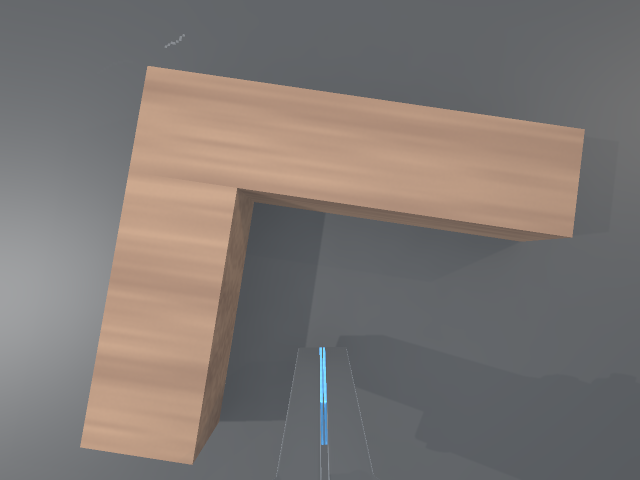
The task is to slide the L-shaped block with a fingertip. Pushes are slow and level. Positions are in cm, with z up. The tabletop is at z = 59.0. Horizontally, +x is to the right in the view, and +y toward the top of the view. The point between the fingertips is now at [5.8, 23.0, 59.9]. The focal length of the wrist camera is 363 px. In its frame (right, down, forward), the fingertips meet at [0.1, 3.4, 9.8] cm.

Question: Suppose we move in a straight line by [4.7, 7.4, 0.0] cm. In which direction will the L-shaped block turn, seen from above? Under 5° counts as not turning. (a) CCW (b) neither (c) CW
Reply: a

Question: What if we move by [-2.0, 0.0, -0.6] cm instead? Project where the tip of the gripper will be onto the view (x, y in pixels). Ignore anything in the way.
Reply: [253, 360]

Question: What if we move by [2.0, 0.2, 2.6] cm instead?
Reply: [424, 395]

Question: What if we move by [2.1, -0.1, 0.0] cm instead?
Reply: [401, 368]

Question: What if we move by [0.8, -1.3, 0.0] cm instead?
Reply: [352, 414]
